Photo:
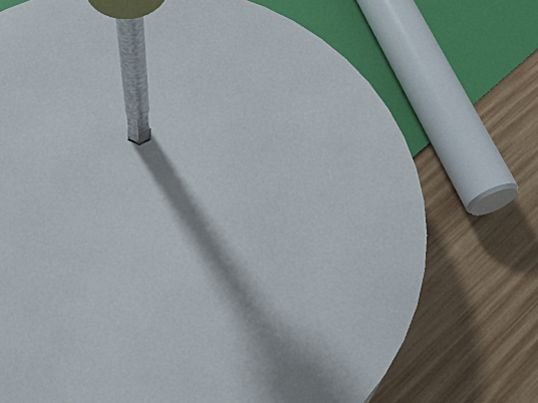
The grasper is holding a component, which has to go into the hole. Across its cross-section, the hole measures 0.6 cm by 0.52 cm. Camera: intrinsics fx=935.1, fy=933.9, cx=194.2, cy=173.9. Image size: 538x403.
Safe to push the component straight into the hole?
Yes. It's lined up and straight, so guide it straight in.
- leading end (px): x=139, y=134
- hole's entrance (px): x=139, y=134
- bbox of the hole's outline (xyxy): [127, 123, 151, 145]
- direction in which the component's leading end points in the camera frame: [-0.01, 0.50, 0.87]
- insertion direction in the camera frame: [-0.01, 0.50, 0.87]
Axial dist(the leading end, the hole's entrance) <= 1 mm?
yes
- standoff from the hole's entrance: 0.2 mm
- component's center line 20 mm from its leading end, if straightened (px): x=135, y=81
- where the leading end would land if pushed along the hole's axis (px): x=139, y=134
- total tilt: 0.3 degrees
